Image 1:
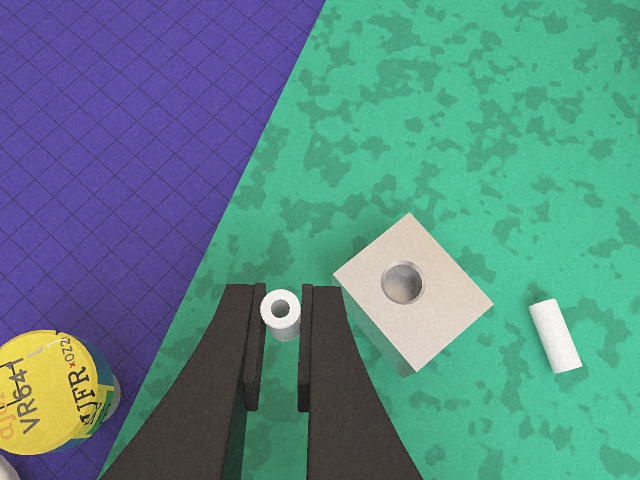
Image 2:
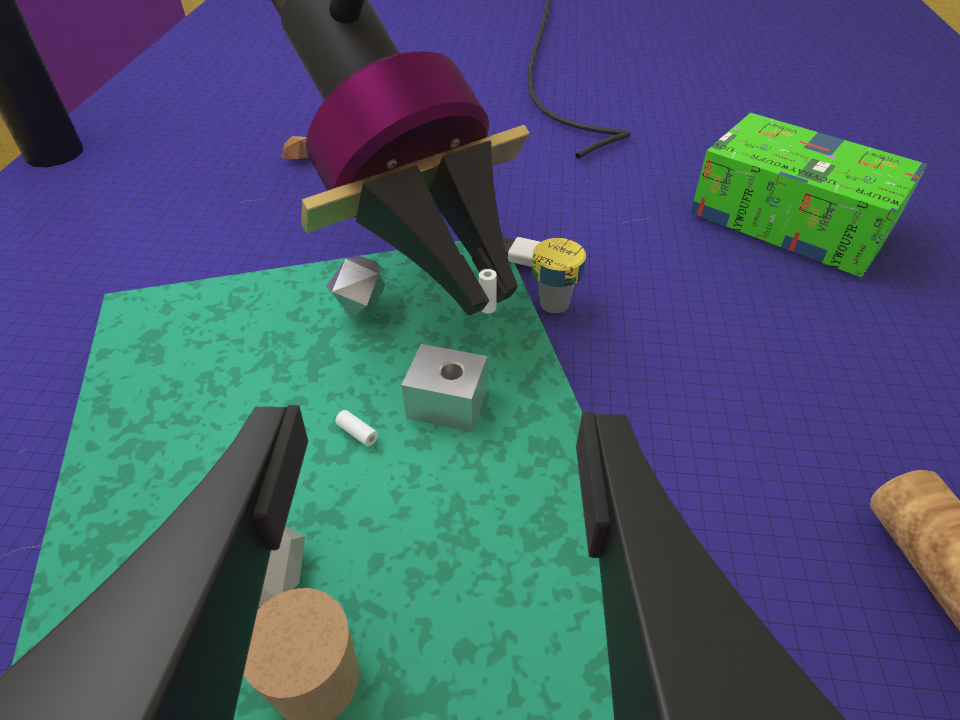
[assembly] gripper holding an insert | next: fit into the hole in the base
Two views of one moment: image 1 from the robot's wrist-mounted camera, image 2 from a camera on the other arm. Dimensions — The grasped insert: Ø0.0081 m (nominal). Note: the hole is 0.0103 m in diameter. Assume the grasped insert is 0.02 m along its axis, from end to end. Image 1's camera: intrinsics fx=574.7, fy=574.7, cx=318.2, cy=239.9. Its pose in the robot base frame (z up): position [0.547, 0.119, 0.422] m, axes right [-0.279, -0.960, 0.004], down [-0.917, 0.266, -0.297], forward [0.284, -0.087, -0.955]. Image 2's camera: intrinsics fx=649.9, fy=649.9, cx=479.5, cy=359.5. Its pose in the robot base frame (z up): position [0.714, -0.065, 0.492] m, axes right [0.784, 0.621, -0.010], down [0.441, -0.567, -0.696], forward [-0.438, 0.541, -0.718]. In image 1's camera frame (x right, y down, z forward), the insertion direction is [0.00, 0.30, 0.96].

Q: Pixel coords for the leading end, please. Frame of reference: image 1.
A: (285, 324)
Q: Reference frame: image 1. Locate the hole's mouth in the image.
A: (403, 282)
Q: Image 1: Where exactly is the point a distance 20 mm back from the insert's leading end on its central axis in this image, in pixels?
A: (280, 308)
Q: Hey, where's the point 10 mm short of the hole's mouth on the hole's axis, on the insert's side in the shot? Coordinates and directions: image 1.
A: (409, 273)
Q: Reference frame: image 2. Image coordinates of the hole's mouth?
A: (451, 370)
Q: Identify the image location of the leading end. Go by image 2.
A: (487, 307)
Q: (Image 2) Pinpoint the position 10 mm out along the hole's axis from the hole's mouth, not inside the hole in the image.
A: (450, 355)
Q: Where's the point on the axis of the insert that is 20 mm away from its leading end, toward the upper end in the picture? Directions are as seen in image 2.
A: (487, 274)
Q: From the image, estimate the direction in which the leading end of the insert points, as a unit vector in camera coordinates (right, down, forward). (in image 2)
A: [0.01, 0.70, 0.72]
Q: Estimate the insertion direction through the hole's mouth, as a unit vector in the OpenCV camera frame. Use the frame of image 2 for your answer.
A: [0.01, 0.70, 0.72]
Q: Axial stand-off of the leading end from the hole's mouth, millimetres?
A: 13.4 mm
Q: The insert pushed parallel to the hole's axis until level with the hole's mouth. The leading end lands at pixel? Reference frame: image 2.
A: (487, 328)
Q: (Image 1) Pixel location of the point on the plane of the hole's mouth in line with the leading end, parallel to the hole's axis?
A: (288, 332)
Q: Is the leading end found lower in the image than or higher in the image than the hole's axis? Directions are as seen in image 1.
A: Lower
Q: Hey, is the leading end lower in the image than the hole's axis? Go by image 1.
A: Yes
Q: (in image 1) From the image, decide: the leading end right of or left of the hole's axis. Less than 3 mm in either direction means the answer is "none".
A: Left
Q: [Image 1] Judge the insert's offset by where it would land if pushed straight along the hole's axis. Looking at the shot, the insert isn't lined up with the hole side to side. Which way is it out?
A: Left
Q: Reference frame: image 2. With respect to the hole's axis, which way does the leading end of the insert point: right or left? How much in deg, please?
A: 0°
